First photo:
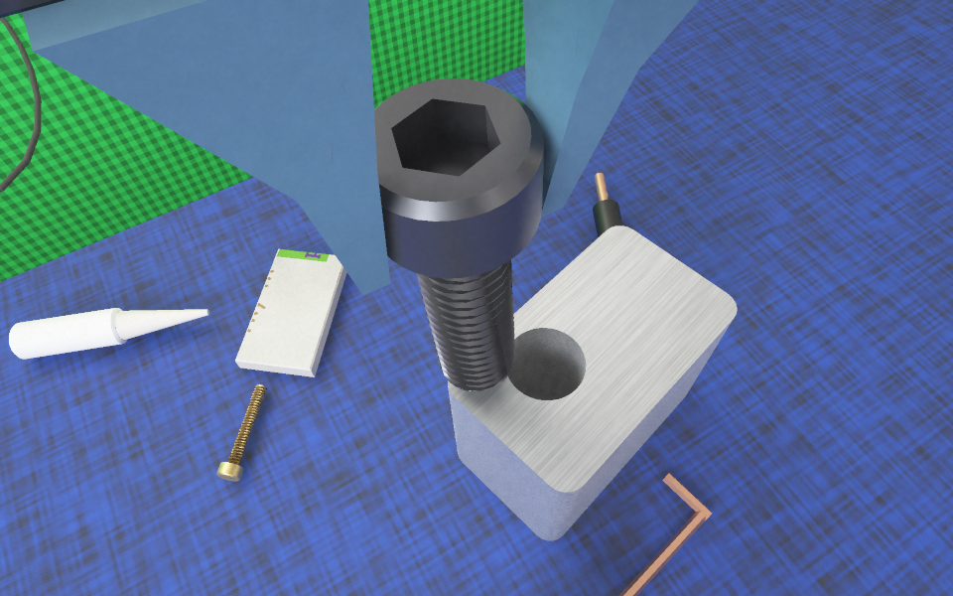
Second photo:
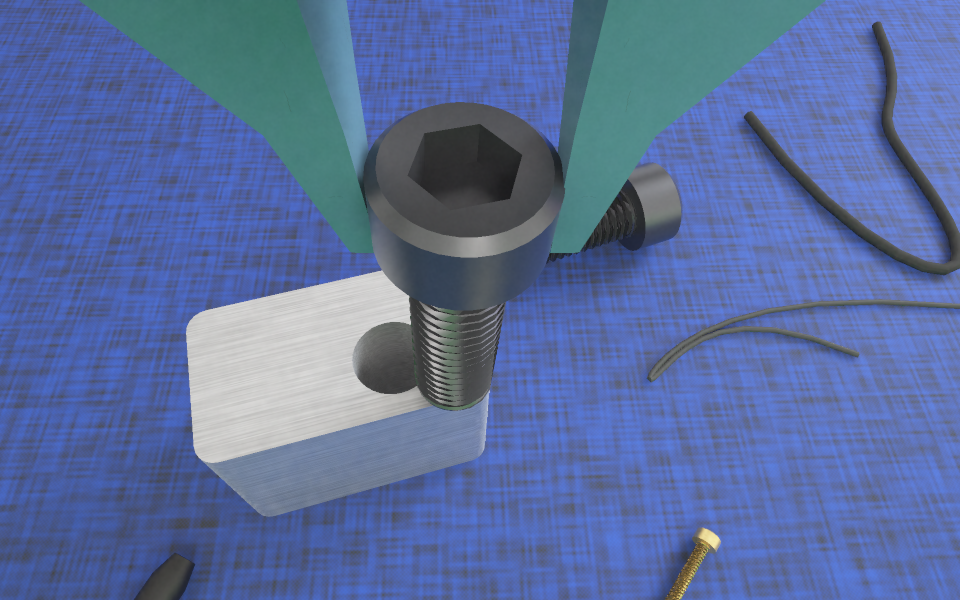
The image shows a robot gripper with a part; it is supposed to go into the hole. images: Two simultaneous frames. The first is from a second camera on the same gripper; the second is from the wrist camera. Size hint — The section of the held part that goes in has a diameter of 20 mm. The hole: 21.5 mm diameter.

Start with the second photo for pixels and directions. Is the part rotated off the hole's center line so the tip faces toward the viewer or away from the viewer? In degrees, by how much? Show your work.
If it were straight, the part would be seen about 25° from end-on
It's seen about 24° from end-on
Its rear end leans 25 - 24 = 1° toward the viewer, so its tip points away from the viewer
Answer: away, 1°

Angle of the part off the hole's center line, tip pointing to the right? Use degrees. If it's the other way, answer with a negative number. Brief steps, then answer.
Tip at [453, 375]
50 mm back along its center line: [459, 265]
If it were straight, that would be at [449, 261]
The difference has a component of 9.2 px to the right
At about 5.34 px/mm, that's 9.2 / 5.34 = 1.7 mm
Its rear end leans asin(1.7 / 50) = 2° that way, so its tip points to the left
Answer: -2

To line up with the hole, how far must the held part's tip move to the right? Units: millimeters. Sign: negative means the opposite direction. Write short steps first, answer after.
Tip at [453, 375], hole at [392, 356]
Gap along the axis ≈ 5.1 mm
Pushed straight in, it lands at [453, 384]
Its miss has a component of 57.1 px to the right
Scale that way ≈ 3.83 px/mm
Offset = 57.1 / 3.83 = 14.9 mm
Answer: -14.9

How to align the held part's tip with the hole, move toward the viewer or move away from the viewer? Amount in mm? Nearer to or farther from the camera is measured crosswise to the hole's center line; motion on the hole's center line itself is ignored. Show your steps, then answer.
The second photo: tip at [453, 375], hole at [392, 356]
The first photo: tip at [477, 358], hole at [545, 362]
Let g be the gap along the axis, d the offset away from the second photo's camera, and s the offset to the right in the second photo
s ≈ 14.9 mm
In the second photo it looks -7.9 mm out along the axis: 0.46 g + 0.88 d - 0.08 s = -7.9
In the first photo it looks -1.6 mm out along the axis: 0.45 g - 0.59 d - 0.67 s = -1.6
Solving: g = 5.1 mm, d = -10.3 mm
Answer: away, 10.3 mm
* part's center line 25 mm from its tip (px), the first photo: [469, 308]
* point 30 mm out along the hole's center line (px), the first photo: [554, 303]
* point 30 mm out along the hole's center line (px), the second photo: [380, 296]
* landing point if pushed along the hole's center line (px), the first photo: [477, 367]

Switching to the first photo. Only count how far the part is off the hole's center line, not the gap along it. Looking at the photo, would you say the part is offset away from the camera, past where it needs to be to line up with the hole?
No

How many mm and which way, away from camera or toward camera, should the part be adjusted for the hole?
2.4 mm away from the camera.
